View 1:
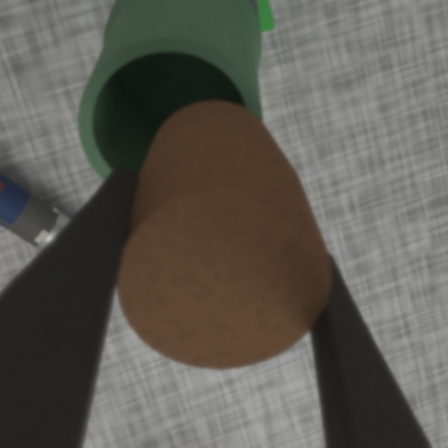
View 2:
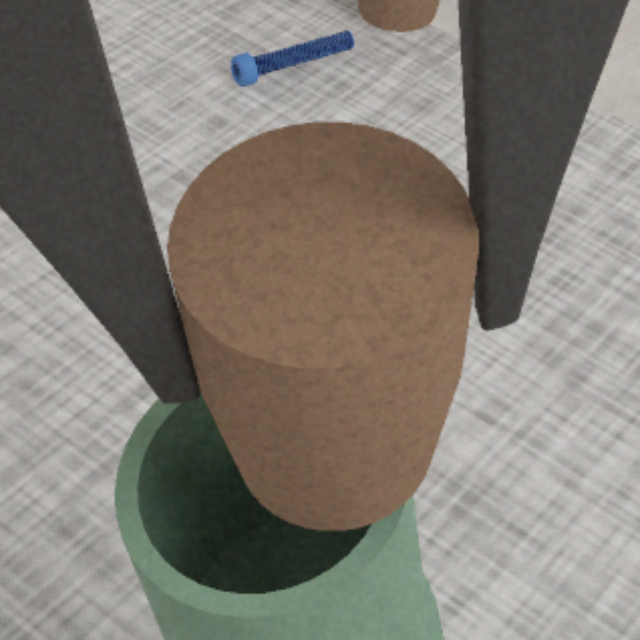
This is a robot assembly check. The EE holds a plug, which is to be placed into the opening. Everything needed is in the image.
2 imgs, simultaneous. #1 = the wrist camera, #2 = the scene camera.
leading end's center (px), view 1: [213, 157]
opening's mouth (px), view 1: [170, 125]
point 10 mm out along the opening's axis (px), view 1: [167, 147]
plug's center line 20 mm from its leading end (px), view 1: [218, 210]
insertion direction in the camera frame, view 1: [-0.01, -0.32, 0.95]
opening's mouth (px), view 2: [262, 475]
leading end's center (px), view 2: [335, 440]
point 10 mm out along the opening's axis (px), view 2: [251, 434]
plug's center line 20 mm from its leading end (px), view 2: [330, 348]
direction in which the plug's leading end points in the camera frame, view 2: [-0.02, 0.68, 0.73]
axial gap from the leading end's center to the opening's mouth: 4.9 mm
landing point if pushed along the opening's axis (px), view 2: [338, 460]
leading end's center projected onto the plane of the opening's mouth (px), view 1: [213, 146]
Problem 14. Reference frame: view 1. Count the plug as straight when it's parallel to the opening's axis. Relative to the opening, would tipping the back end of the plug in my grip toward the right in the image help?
No
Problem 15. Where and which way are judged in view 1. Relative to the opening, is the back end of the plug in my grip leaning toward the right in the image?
Yes
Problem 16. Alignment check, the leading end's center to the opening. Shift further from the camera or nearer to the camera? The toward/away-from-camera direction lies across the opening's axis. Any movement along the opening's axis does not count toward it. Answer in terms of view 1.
nearer
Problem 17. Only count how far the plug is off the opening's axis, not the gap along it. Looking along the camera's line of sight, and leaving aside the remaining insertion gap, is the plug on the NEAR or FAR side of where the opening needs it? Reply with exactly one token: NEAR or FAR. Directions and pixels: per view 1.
FAR
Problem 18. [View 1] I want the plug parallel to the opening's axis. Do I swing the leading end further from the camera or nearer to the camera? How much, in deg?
1.4 deg further
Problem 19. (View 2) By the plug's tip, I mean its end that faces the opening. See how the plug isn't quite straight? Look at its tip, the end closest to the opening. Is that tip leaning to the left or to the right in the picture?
Left
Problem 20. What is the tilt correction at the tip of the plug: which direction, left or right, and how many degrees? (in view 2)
Right, 3.8°
